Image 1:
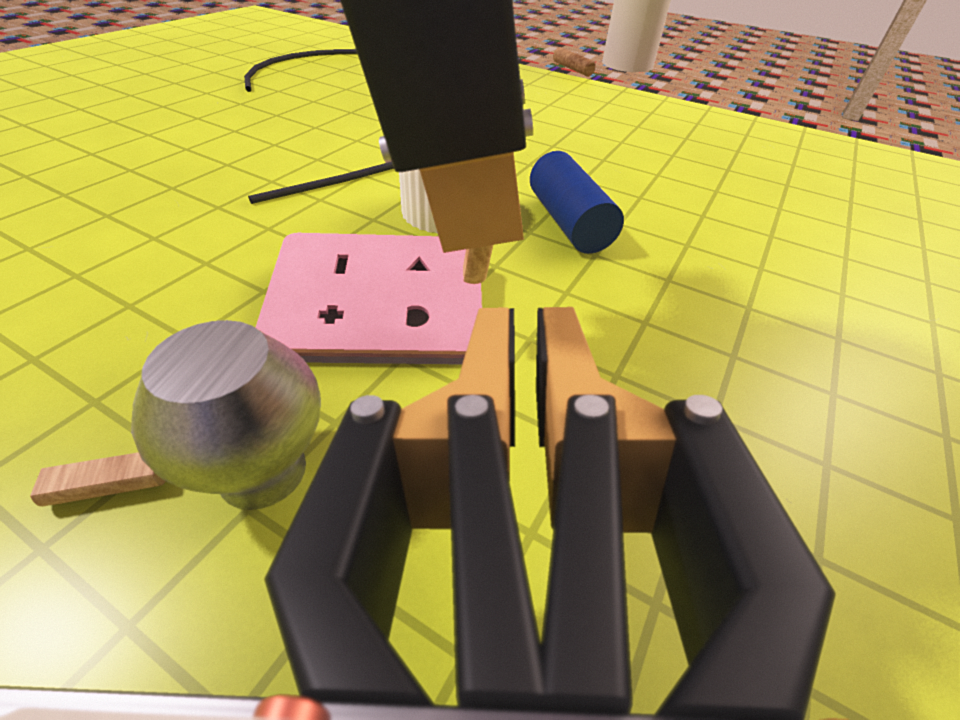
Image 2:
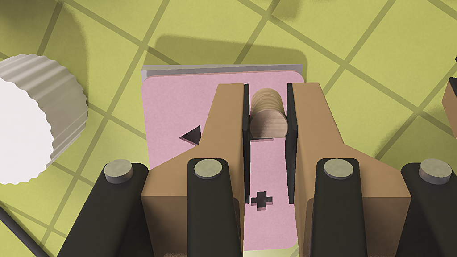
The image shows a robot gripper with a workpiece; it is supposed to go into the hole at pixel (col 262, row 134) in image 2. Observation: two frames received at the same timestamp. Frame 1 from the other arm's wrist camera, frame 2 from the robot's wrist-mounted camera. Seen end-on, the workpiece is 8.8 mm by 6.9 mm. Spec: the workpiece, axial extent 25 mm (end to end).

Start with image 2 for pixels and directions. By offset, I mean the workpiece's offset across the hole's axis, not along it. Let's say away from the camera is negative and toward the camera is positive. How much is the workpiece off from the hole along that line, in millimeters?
+16.9 mm
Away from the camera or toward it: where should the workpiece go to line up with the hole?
Away from it
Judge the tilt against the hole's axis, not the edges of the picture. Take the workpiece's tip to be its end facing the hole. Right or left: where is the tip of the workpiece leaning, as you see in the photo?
right
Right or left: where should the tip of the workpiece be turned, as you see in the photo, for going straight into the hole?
left
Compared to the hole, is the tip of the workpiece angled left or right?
Right.
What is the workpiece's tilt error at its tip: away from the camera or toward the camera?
The tip is off by 8° away from the camera.
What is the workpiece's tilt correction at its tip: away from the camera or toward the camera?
The tip needs 8° toward the camera.
